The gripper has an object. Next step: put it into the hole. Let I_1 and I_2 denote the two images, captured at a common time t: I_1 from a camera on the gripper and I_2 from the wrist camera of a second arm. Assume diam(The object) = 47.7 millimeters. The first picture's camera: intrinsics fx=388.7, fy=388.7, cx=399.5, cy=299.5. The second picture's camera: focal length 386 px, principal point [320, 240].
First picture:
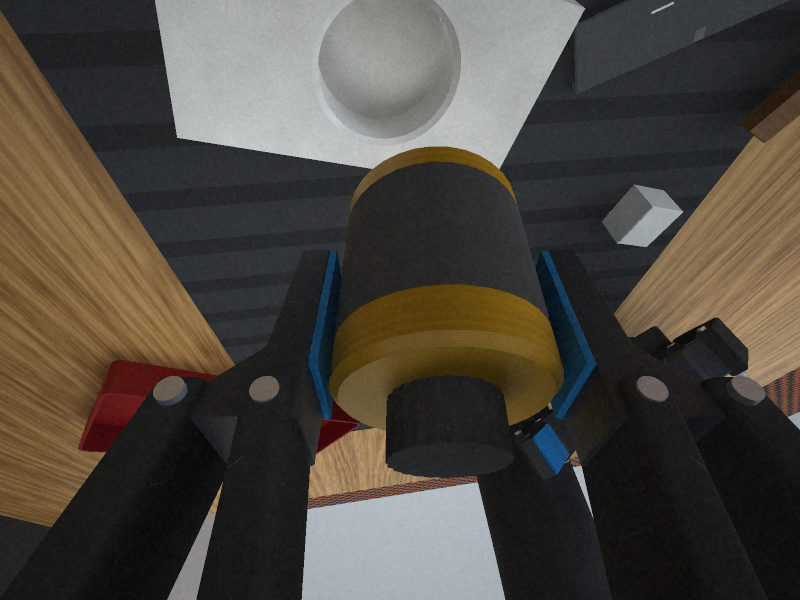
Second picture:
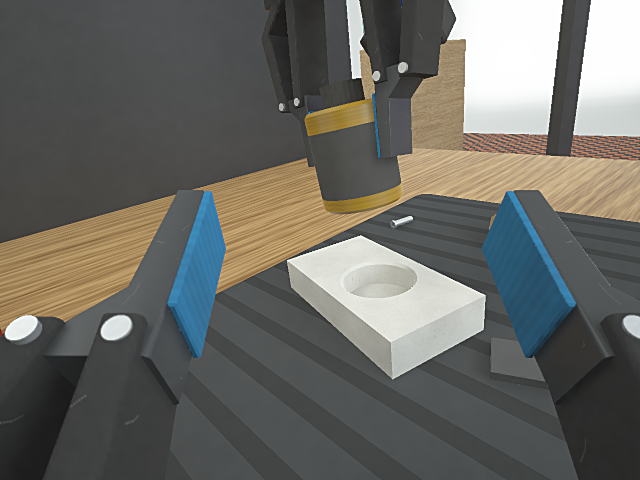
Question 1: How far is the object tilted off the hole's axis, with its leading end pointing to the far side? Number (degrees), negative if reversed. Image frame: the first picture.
3

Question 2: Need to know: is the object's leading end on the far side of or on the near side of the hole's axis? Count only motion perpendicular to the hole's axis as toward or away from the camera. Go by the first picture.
far side

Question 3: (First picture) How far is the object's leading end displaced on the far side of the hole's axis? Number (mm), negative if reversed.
15.1

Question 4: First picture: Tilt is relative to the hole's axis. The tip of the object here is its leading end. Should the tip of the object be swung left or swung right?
It should be swung left.

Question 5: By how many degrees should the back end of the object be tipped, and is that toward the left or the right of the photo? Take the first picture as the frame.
8°, toward the right.
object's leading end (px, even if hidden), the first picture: [431, 216]
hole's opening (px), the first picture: [388, 77]
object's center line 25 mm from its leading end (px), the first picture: [435, 281]
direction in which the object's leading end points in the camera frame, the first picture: [0.00, -0.79, 0.61]
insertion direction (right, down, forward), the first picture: [-0.15, -0.79, 0.60]
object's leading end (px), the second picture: [363, 203]
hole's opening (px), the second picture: [378, 277]
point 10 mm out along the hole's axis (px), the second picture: [377, 265]
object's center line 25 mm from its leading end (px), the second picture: [355, 162]
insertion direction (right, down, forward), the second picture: [0.11, 0.92, 0.38]
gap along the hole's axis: 59.2 mm
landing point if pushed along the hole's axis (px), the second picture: [370, 288]
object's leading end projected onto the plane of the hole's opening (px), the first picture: [400, 116]

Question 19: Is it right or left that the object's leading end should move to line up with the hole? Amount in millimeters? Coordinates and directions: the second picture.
5.8 mm right

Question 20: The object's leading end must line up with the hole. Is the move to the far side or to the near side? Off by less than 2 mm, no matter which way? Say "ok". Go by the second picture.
far side

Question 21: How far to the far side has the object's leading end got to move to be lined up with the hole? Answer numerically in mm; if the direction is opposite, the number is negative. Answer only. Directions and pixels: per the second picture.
13.9
